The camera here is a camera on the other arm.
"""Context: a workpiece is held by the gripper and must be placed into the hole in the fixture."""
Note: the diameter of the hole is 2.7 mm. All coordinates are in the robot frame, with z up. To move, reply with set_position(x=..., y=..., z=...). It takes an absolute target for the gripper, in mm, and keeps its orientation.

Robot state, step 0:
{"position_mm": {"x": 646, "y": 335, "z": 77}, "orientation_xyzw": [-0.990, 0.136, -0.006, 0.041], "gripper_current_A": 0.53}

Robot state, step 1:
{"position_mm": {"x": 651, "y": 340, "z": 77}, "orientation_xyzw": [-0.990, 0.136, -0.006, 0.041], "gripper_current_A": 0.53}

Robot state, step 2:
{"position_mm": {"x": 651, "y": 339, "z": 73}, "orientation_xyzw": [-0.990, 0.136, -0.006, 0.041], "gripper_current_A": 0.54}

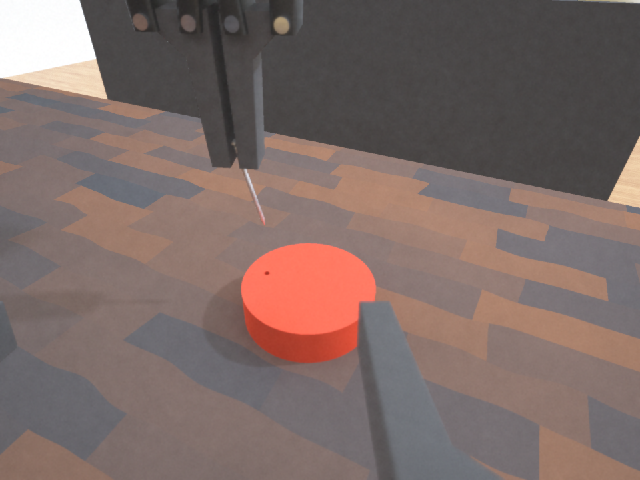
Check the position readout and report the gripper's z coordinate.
73 mm
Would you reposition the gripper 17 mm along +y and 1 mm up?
set_position(x=651, y=356, z=74)
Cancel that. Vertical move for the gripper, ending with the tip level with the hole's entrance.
set_position(x=651, y=339, z=48)
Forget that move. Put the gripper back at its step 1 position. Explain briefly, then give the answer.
Now at {"x": 651, "y": 339, "z": 73}
Move by {"x": 0, "y": 1, "z": 4}
x: 651 + 0 = 651
y: 339 + 1 = 340
z: 73 + 4 = 77
Answer: set_position(x=651, y=340, z=77)
